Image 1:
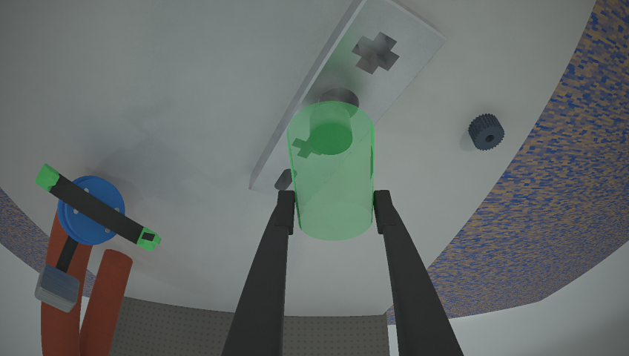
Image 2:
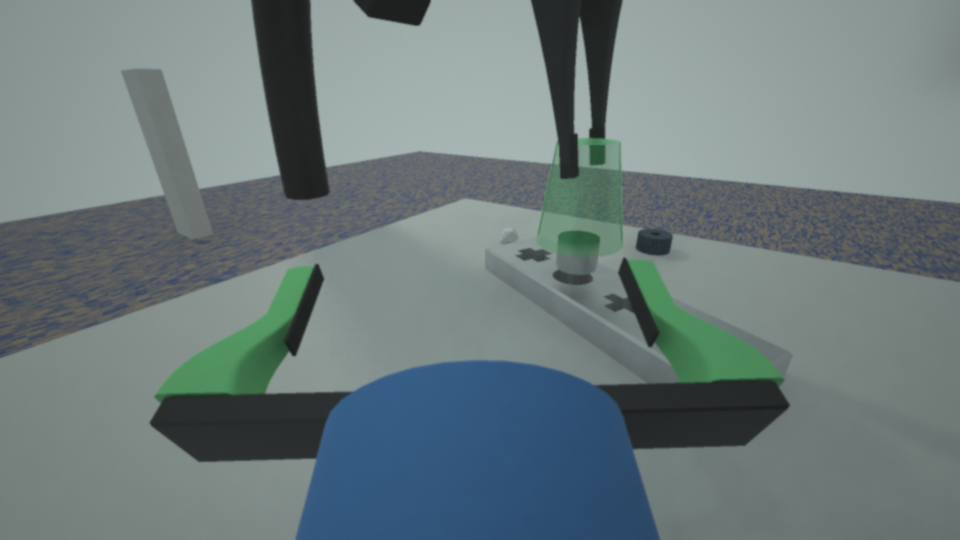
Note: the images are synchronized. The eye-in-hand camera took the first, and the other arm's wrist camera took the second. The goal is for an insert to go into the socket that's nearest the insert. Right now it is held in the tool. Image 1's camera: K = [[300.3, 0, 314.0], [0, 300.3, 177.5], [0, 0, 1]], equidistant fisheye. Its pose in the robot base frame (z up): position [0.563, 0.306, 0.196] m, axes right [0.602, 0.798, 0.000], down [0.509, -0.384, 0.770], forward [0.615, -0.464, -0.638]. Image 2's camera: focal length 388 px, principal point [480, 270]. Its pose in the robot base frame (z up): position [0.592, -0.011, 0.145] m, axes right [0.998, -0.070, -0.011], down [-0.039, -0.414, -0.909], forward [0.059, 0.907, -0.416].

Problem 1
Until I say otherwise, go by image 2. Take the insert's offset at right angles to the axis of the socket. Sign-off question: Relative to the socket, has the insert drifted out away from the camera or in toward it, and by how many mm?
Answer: In toward the camera, 8 mm

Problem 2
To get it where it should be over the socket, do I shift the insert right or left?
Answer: left

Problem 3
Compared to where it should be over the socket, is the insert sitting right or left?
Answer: right

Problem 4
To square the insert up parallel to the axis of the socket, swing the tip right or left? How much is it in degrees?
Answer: Left, 0.2°

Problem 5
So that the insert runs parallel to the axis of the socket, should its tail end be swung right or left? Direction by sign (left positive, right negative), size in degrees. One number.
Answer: -0.2
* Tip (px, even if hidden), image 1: [329, 118]
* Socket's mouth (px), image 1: [338, 105]
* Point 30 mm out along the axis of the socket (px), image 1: [341, 132]
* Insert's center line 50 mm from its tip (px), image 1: [332, 172]
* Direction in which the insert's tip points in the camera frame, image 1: [0.00, -0.77, 0.64]
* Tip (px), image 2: [576, 266]
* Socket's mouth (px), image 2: [572, 275]
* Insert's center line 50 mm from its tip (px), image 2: [582, 197]
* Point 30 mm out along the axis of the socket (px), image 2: [576, 237]
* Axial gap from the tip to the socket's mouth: 11 mm
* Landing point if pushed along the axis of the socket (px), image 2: [574, 280]
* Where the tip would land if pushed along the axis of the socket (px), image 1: [329, 109]

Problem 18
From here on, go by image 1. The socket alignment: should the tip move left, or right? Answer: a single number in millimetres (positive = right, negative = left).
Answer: 7

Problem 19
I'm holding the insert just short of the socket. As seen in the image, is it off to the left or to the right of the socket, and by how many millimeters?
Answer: To the left, 7 mm
